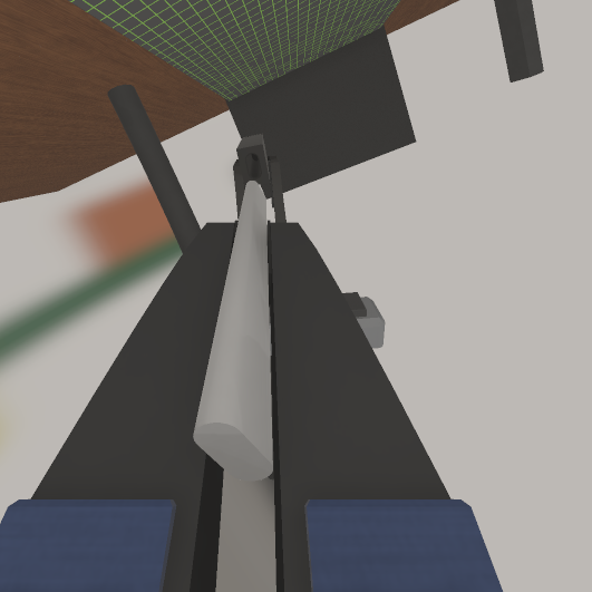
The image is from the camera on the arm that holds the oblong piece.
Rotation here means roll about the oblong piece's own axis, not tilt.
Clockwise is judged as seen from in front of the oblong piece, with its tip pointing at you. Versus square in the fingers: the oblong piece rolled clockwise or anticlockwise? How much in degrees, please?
Clockwise, 28.9°
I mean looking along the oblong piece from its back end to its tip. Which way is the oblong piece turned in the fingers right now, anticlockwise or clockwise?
Anticlockwise
